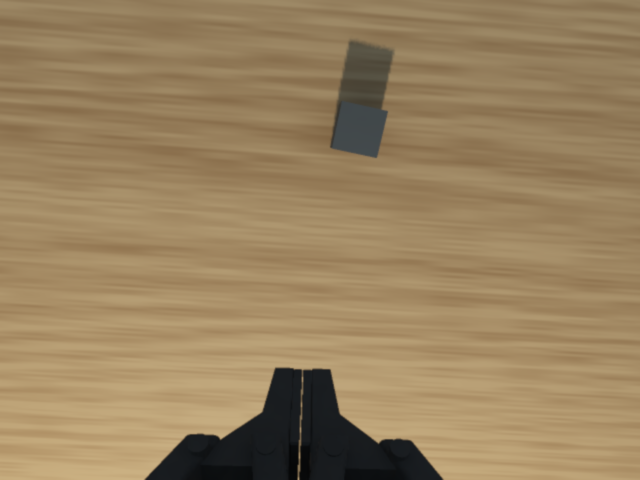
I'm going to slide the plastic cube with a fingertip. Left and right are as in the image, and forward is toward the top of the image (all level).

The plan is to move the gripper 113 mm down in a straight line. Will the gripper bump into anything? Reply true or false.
false
